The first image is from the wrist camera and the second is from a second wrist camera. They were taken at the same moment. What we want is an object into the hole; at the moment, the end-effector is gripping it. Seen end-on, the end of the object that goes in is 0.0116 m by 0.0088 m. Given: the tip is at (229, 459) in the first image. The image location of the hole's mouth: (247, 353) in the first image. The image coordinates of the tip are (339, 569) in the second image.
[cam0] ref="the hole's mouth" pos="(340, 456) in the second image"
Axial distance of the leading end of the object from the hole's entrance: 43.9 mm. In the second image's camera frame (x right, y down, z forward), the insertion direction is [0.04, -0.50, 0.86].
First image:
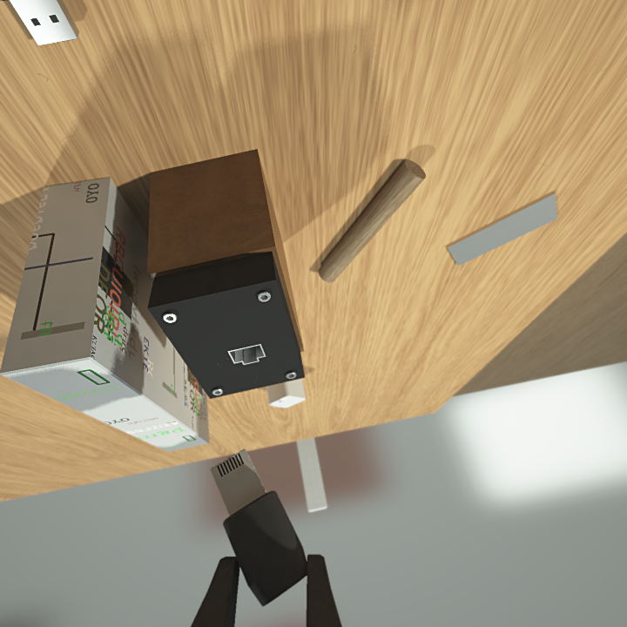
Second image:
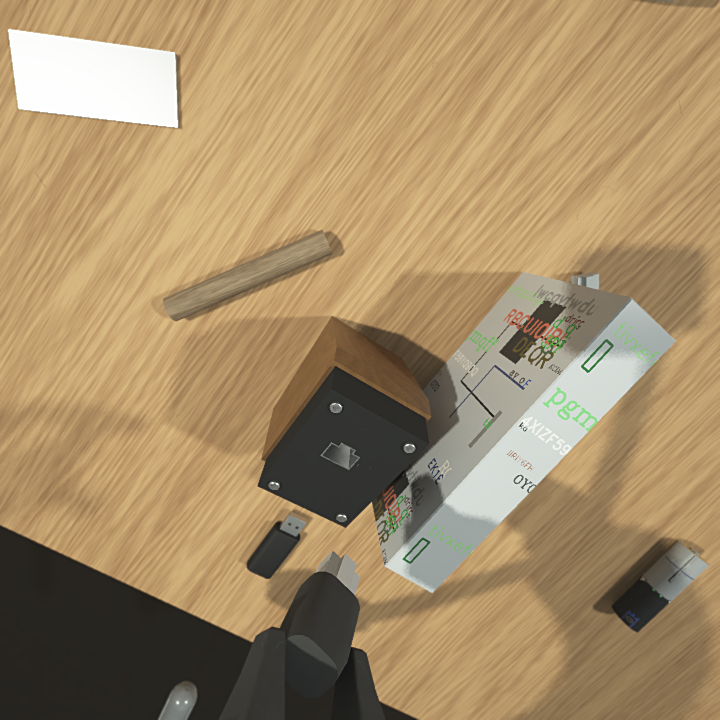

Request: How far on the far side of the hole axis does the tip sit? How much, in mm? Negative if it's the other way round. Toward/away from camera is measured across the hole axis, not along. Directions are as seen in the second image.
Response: 6
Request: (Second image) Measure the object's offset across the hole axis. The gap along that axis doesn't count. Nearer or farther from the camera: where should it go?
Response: nearer
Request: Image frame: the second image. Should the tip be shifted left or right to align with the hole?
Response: left
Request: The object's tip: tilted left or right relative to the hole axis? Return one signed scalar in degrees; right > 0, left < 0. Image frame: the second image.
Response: 9.2
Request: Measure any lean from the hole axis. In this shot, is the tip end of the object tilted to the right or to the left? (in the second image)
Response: It's tilted to the right.
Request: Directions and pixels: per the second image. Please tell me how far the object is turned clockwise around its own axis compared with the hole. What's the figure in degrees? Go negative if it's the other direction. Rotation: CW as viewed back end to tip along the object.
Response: 6.0
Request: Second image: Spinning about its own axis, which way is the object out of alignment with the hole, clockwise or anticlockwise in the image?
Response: It's out clockwise.
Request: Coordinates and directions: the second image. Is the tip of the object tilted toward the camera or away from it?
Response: away
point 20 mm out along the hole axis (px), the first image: (249, 396)
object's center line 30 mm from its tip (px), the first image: (272, 557)
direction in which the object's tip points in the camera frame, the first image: [-0.51, -0.75, 0.42]
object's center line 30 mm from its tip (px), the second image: (314, 640)
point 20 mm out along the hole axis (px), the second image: (335, 495)
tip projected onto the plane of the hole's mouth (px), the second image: (349, 469)
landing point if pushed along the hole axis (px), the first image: (228, 352)
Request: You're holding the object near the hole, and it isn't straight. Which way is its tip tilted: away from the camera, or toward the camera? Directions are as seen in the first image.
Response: toward
